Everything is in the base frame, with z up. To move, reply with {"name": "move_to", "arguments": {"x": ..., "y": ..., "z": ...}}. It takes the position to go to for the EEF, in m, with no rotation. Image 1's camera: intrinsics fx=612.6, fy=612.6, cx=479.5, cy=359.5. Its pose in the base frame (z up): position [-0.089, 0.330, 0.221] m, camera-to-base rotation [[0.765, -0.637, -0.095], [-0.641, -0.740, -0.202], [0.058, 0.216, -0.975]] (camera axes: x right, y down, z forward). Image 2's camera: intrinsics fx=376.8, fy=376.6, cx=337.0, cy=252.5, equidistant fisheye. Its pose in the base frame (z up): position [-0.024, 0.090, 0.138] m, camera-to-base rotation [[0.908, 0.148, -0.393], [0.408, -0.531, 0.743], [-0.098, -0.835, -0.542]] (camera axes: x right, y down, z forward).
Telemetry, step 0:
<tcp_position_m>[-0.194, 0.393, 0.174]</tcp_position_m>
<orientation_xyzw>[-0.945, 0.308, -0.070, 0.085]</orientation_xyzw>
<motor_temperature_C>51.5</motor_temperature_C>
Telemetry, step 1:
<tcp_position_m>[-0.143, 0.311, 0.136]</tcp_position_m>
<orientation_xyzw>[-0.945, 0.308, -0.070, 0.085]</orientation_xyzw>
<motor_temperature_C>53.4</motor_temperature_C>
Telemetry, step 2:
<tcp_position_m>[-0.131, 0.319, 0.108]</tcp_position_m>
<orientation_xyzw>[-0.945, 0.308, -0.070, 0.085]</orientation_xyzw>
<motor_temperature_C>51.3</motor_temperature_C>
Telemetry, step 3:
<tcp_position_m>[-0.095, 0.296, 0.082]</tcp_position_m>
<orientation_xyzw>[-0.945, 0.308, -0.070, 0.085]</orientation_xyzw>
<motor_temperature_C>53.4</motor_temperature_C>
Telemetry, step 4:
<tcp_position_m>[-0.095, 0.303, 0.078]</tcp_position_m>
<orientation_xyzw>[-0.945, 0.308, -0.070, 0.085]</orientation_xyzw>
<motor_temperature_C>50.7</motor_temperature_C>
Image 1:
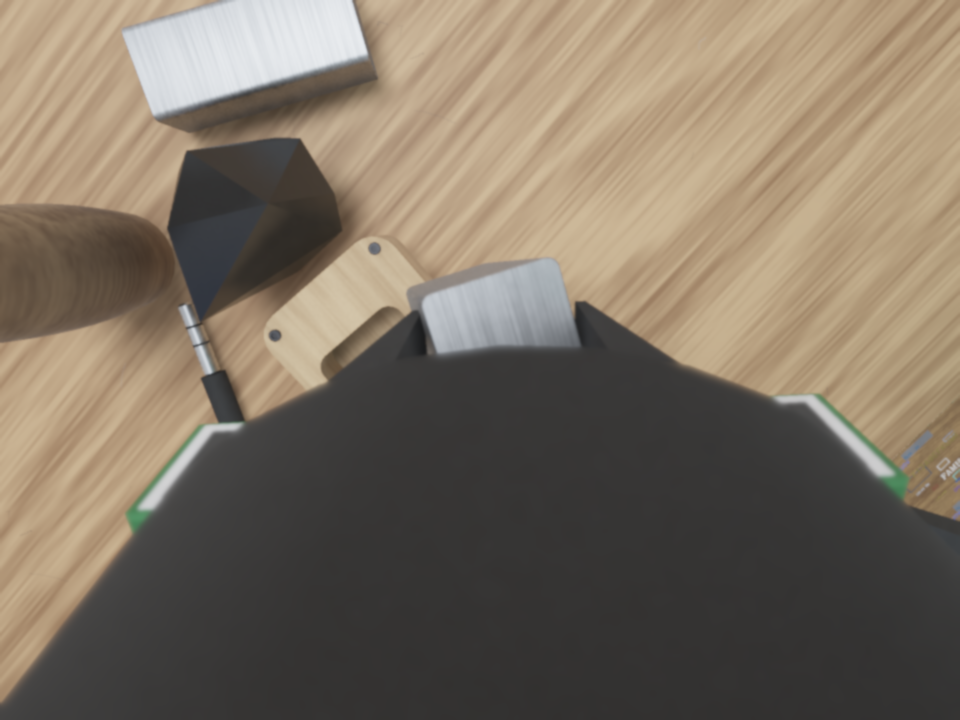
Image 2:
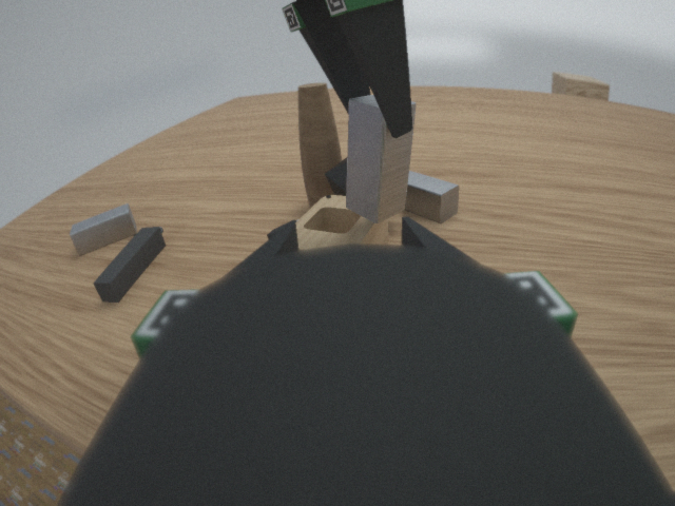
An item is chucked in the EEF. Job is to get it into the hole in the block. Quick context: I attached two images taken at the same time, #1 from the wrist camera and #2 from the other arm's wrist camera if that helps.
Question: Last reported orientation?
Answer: [-0.945, 0.308, -0.070, 0.085]
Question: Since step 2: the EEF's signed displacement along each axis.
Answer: [0.036, -0.016, -0.030]
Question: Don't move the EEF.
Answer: {"name": "move_to", "arguments": {"x": -0.095, "y": 0.303, "z": 0.078}}
